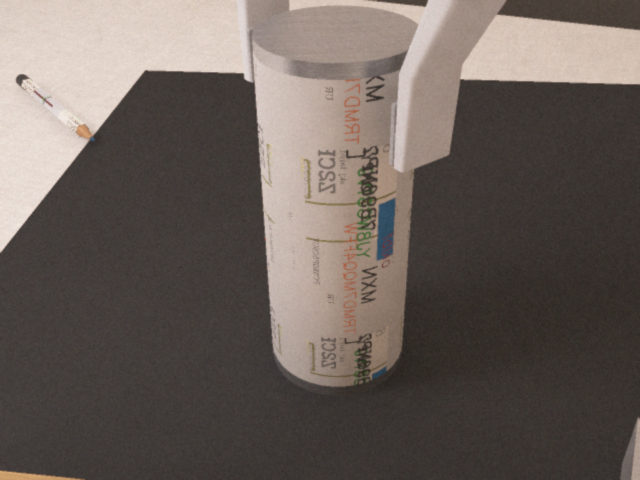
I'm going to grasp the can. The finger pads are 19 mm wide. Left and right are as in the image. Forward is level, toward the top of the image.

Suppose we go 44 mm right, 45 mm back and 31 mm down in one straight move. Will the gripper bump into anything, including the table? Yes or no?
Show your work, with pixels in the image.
Path of the gripper's tip: [336, 112] to [484, 267]
Height above the table: 107 mm to 76 mm
After 13 mm, a finger hits the can at [292, 50].
Answer: Yes
